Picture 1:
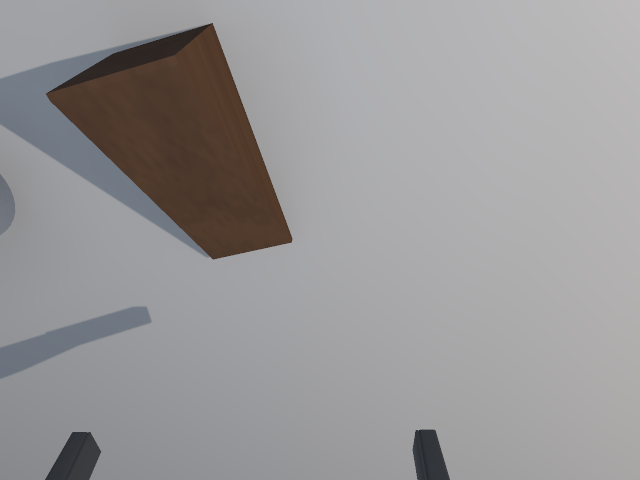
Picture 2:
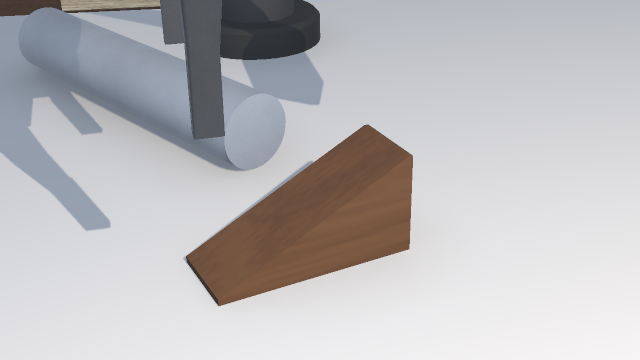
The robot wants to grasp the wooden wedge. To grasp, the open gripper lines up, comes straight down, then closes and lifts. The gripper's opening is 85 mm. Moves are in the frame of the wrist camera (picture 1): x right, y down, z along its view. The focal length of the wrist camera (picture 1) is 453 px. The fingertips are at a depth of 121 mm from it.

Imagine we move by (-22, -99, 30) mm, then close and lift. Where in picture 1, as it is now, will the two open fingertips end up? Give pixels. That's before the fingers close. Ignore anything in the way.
(75, 105) and (328, 98)

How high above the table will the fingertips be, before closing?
9 mm

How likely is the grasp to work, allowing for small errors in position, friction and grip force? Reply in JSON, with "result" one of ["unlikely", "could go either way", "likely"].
{"result": "likely"}

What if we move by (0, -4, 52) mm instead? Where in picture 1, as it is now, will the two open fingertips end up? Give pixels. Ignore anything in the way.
(163, 369) and (385, 367)

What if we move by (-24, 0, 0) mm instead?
(8, 441) and (323, 439)

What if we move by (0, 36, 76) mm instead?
(182, 447) and (377, 446)

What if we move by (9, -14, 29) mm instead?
(165, 361) and (422, 359)

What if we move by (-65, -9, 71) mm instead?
(27, 345) and (225, 343)

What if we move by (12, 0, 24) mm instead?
(169, 408) and (435, 406)

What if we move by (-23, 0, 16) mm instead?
(45, 418) and (325, 416)
